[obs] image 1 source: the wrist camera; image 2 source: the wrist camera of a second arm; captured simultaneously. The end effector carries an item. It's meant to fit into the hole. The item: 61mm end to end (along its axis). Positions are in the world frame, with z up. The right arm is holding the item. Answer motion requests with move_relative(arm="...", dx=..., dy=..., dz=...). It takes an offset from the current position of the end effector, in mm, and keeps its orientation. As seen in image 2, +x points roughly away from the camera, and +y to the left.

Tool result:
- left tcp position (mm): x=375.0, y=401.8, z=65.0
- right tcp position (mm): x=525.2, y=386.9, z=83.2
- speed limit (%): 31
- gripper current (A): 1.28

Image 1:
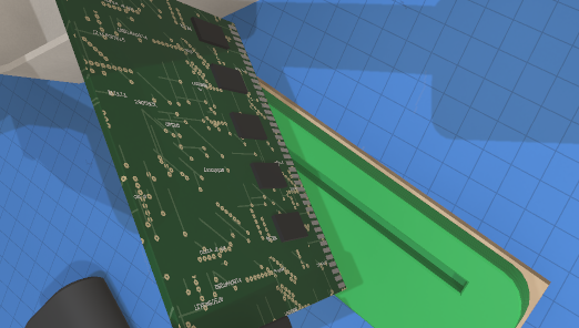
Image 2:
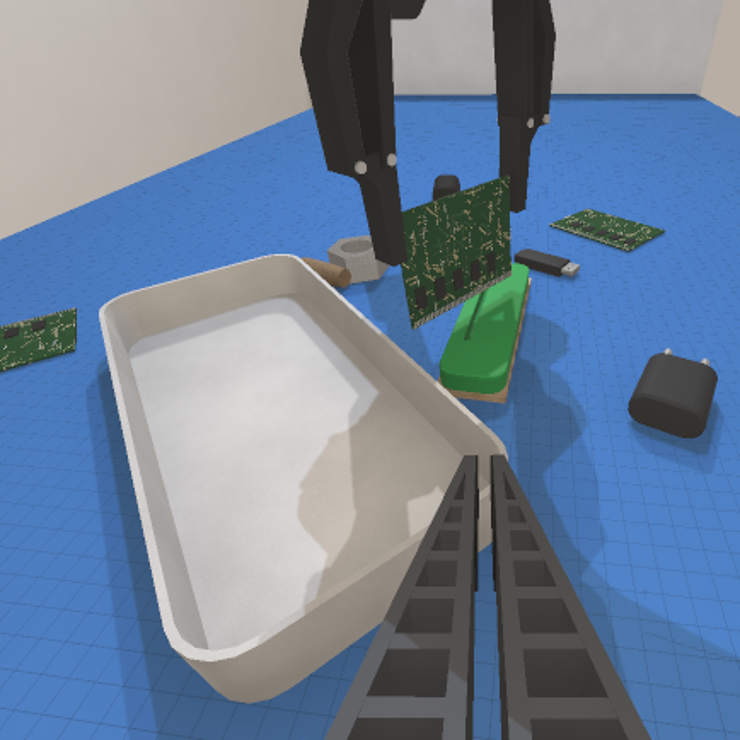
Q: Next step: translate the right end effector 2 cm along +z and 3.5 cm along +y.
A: move_relative(arm="right", dx=0.0, dy=35.0, dz=20.0)
